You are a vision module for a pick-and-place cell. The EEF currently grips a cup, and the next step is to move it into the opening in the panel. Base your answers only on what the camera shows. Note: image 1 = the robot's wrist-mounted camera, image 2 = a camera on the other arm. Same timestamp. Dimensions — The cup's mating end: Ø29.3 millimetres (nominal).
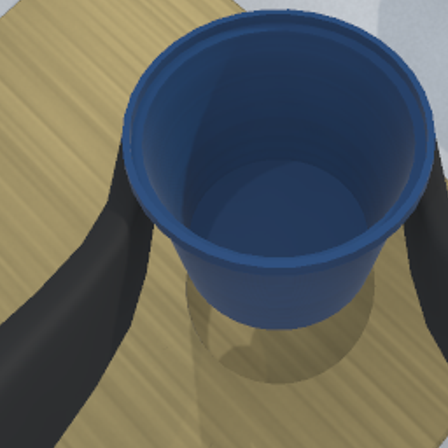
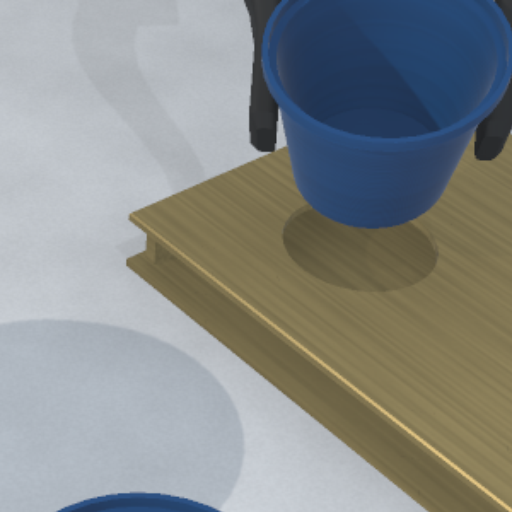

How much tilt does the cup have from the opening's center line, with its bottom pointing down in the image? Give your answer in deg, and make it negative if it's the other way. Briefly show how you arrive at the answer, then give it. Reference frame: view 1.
Bottom at (278, 238)
20 mm back along its center line: (278, 163)
If it were straight, that would be at (265, 201)
The difference has a component of 39.7 px up in the image
At about 7.09 px/mm, that's 39.7 / 7.09 = 5.6 mm
Its back end leans asin(5.6 / 20) = 16° that way, so its bottom points down in the image
=> 16

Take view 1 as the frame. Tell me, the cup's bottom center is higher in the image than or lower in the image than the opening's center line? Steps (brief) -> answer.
Bottom at (278, 238), opening at (279, 282)
Gap along the axis ≈ 18.9 mm
Pushed straight in, it lands at (288, 267)
Its miss has a component of 15.0 px up in the image
Scale that way ≈ 6.12 px/mm
Offset = 15.0 / 6.12 = 2.5 mm
=> Higher

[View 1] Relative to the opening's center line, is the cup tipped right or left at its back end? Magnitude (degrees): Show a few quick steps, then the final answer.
Bottom at (278, 238)
20 mm back along its center line: (278, 163)
If it were straight, that would be at (265, 201)
The difference has a component of 12.5 px right
At about 7.2 px/mm, that's 12.5 / 7.2 = 1.7 mm
Its back end leans asin(1.7 / 20) = 5° that way, so its bottom points left
=> 5 degrees right
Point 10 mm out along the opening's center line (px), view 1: (273, 268)
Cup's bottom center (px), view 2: (370, 166)
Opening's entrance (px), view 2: (360, 242)
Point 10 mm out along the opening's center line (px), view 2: (369, 200)
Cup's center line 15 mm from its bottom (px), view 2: (378, 108)
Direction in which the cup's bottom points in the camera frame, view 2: [0.07, 0.43, 0.90]
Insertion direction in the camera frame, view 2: [-0.06, 0.66, 0.75]
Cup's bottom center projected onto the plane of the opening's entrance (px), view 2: (352, 248)

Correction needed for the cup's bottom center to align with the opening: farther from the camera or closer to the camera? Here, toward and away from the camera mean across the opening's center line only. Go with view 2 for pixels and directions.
Farther

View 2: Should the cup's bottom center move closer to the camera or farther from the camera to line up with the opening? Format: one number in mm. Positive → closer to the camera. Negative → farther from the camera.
-2.6
